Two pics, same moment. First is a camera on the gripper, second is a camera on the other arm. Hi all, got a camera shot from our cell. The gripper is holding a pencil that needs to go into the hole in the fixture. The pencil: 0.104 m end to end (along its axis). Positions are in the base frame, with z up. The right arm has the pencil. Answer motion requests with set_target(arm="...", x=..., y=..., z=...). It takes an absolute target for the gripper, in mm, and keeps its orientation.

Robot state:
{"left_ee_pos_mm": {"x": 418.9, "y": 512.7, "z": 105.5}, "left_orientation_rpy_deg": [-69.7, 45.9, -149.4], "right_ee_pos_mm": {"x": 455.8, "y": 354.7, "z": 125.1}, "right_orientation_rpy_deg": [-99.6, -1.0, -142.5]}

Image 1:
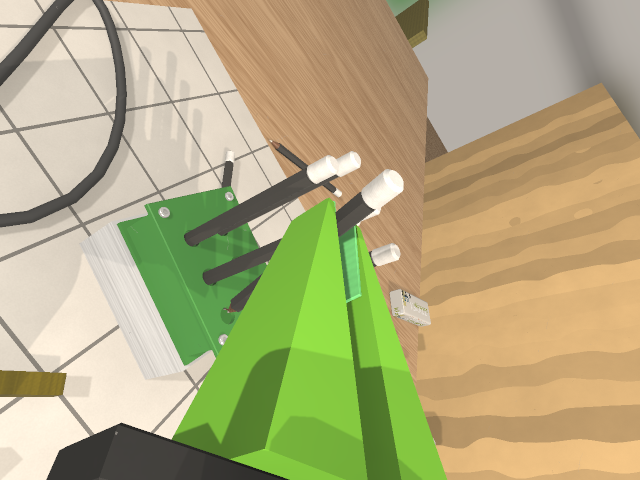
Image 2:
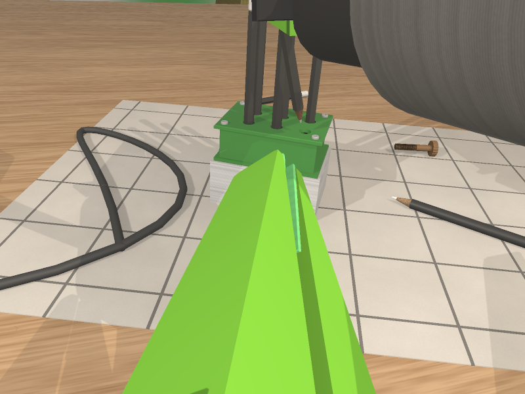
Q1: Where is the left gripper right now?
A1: {"x": 418.9, "y": 512.7, "z": 105.5}

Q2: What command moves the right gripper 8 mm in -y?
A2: set_target(arm="right", x=455.8, y=346.7, z=125.1)

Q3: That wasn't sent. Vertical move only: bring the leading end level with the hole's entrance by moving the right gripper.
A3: set_target(arm="right", x=455.8, y=354.7, z=117.3)
